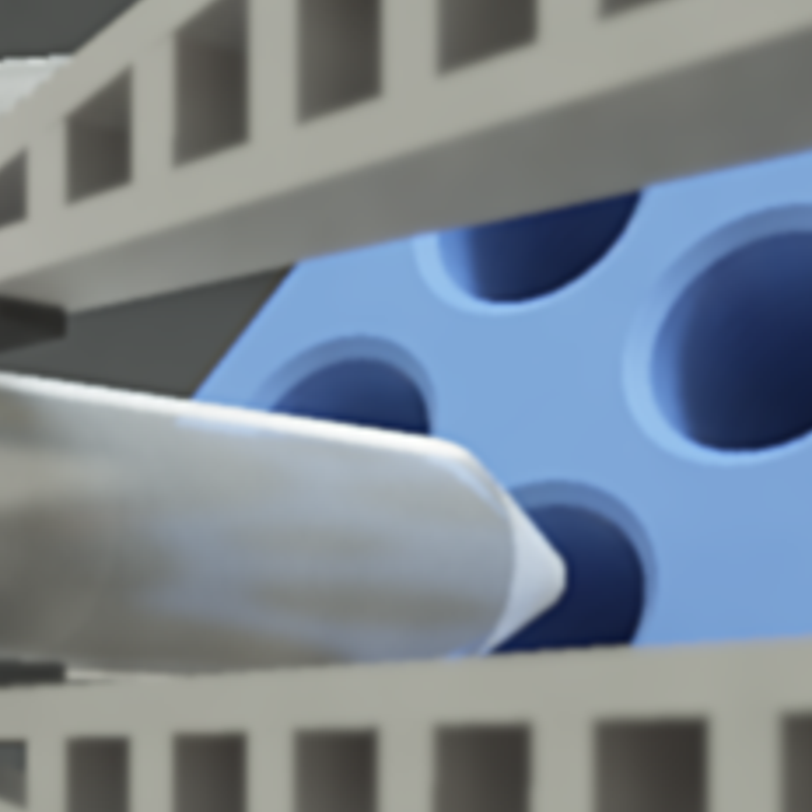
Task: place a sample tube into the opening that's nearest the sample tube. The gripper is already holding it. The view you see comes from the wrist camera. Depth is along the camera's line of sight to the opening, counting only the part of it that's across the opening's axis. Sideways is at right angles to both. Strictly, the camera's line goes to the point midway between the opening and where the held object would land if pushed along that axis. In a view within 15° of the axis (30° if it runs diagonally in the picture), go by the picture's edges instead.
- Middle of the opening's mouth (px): [524, 605]
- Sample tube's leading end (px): [538, 579]
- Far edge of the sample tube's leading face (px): [517, 564]
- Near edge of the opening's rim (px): [604, 667]
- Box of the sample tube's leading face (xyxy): [512, 550, 564, 608]
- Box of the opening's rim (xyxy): [419, 497, 637, 714]
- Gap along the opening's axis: 8 mm
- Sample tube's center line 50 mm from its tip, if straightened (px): [281, 376]
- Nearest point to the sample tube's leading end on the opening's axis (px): [488, 577]
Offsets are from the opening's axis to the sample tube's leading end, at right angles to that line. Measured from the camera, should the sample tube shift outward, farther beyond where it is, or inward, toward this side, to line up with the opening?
Outward
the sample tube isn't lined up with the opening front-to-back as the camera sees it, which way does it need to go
back, away from the camera
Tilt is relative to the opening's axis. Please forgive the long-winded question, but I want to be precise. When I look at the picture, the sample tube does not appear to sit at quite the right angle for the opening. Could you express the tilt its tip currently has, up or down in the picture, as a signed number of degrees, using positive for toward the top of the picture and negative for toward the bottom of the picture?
+18°
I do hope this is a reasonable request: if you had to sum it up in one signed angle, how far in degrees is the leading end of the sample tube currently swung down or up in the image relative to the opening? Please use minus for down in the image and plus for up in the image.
+18°
